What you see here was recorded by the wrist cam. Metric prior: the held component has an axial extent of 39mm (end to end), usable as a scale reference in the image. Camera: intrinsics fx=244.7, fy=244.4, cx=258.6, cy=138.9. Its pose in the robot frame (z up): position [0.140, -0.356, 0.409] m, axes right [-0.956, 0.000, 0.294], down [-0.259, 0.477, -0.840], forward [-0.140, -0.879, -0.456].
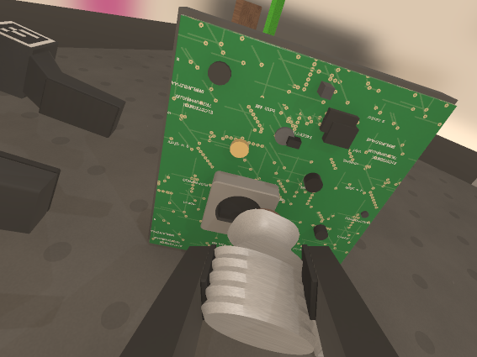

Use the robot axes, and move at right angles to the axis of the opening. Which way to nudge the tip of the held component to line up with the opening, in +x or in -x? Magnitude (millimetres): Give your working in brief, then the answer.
Move right ≈ -10.2 mm, along [-0.97, 0.00, 0.25]
Move away from the camera ≈ -2.7 mm, along [-0.25, 0.00, -0.97]
x: -10.2 × -0.97 + -2.7 × -0.25 = 10.6 mm
Answer: +x, 10.6 mm

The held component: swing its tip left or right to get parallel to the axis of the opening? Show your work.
Tip at [263, 223]
30 mm back along its center line: [262, 300]
If it were straight, that would be at [265, 302]
The difference has a component of 3.2 px left
At about 3.37 px/mm, that's 3.2 / 3.37 = 0.9 mm
Its tail end leans asin(0.9 / 30) = 2° that way, so its tip points right
Answer: Left

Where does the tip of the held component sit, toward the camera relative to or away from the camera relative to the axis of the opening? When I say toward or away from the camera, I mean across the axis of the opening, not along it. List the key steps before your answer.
Tip at [263, 223], opening at [238, 213]
Gap along the axis ≈ 2.1 mm
Pushed straight in, it lands at [263, 219]
Its miss has a component of 4.7 px away from the camera
Scale that way ≈ 1.78 px/mm
Offset = 4.7 / 1.78 = 2.6 mm
Answer: Away

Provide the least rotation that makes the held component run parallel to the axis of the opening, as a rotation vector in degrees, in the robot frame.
[-1, 0, 2]

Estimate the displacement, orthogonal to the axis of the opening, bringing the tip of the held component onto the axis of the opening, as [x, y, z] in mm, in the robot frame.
[10.5, 0.0, 0.0]

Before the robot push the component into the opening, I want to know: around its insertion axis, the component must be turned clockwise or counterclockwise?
Counterclockwise

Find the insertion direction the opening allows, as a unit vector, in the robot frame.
[0.00, -1.00, 0.00]

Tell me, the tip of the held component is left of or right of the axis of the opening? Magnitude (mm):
Right, 10.2 mm

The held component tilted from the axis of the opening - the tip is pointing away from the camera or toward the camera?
Away

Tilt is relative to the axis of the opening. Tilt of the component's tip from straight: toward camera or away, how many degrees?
Away, 2°

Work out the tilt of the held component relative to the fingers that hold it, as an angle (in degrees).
15°

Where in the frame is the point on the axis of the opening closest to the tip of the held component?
[238, 217]
